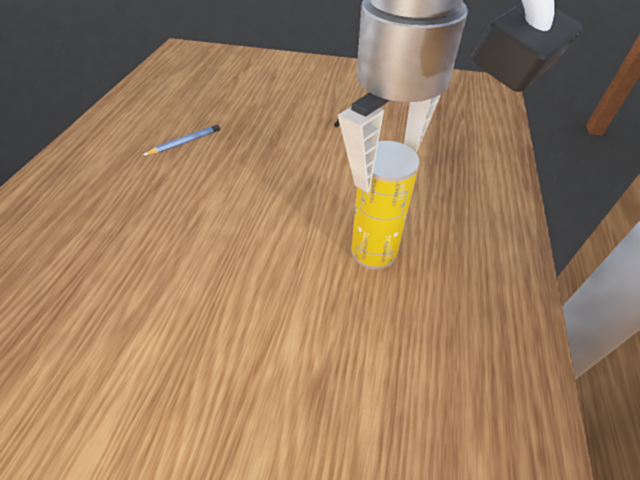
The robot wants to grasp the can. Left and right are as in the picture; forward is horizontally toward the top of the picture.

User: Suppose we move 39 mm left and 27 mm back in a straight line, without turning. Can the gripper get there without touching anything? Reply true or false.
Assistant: false
